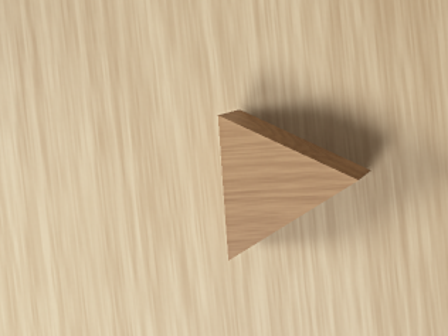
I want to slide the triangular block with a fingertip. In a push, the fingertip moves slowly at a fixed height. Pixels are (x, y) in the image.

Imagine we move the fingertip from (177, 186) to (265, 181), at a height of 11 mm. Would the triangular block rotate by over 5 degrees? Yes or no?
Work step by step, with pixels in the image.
In the image, it goes mostly right.
The center of mass is at (277, 180).
The push's line passes through the center of mass.
Pushing right, through the center of mass, slides it with almost no turn.
Answer: No
